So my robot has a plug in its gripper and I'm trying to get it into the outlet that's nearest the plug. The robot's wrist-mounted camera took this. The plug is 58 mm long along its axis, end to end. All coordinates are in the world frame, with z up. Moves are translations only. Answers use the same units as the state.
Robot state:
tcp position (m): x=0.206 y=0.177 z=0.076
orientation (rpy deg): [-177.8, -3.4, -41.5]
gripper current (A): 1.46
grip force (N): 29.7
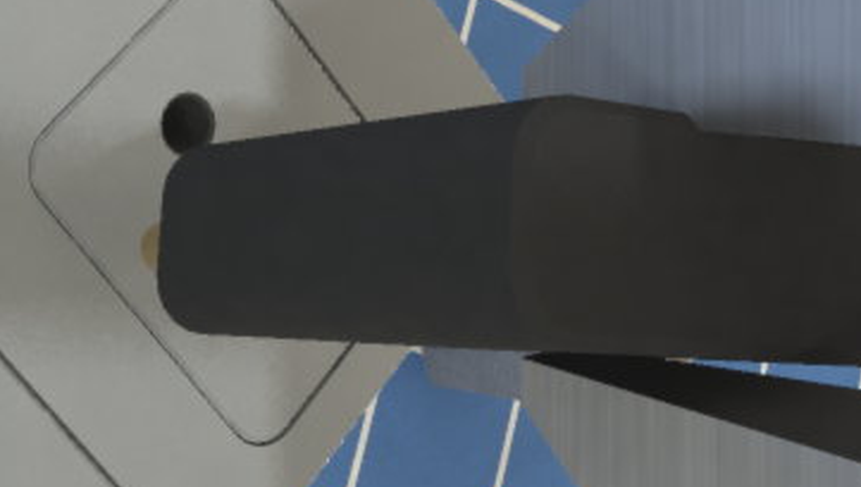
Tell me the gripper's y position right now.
0.177 m

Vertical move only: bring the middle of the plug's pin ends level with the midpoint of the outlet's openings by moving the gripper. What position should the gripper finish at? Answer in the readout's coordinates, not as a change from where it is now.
x=0.206 y=0.177 z=0.066

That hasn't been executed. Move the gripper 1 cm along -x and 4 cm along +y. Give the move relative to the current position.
x=-0.010 y=0.040 z=0.000
